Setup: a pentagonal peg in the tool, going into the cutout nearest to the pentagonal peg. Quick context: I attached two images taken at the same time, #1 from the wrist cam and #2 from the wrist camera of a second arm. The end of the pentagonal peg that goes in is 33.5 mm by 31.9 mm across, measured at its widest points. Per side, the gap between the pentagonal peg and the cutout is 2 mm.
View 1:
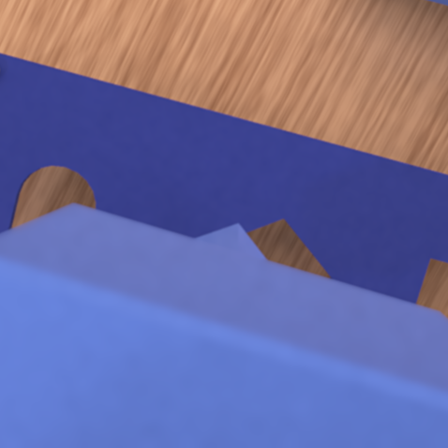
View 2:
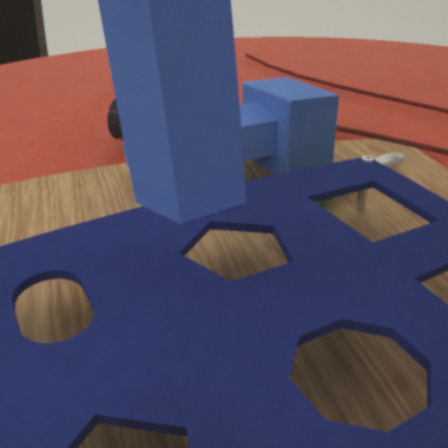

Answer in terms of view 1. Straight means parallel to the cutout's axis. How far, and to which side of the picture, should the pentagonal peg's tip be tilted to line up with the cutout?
4.5° to the left
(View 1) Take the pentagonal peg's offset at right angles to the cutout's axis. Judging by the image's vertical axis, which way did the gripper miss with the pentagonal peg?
Up
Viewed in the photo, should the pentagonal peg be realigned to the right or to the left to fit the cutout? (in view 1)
Right
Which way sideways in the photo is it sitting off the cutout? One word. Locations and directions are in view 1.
left
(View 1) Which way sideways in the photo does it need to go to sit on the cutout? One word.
right
